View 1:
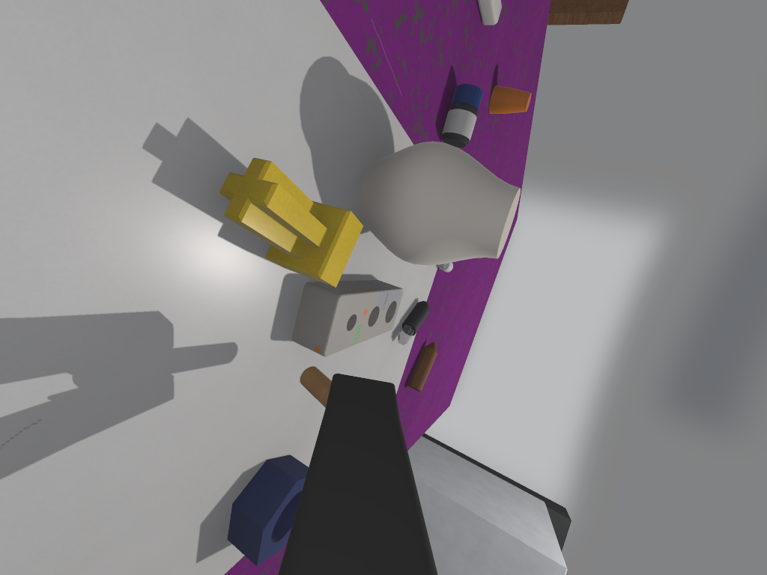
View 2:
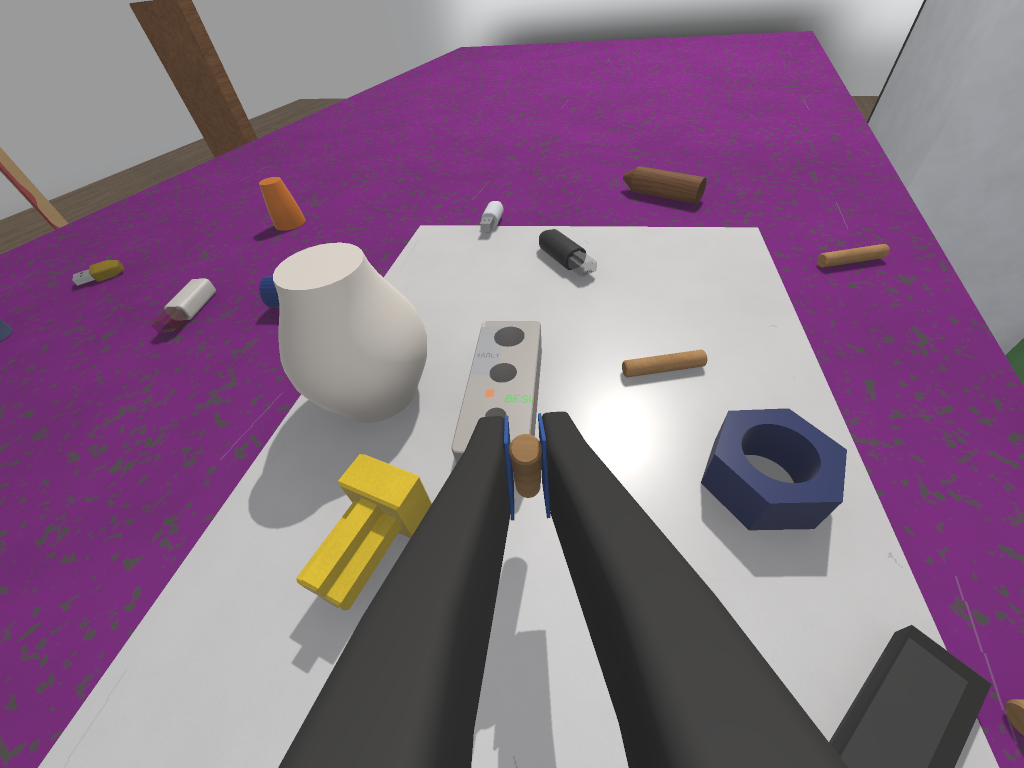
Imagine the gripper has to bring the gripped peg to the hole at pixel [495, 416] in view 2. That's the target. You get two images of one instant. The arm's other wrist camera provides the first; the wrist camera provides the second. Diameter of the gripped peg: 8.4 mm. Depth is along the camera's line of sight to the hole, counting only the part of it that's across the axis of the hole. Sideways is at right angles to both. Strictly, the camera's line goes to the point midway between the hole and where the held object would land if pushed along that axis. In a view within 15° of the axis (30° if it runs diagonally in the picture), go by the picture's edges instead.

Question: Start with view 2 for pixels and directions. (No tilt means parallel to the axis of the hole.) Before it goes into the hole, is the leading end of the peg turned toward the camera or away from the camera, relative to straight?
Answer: away
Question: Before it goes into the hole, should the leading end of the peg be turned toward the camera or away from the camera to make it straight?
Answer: toward
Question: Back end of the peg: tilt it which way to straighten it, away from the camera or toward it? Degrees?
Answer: Away from the camera, 16.0°
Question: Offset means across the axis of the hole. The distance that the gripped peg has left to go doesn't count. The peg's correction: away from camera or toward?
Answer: Away from the camera.
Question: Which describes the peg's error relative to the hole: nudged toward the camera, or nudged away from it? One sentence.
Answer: It's nudged toward the camera.
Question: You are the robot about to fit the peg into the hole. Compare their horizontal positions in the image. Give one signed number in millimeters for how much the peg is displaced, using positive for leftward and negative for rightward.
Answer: -8 mm
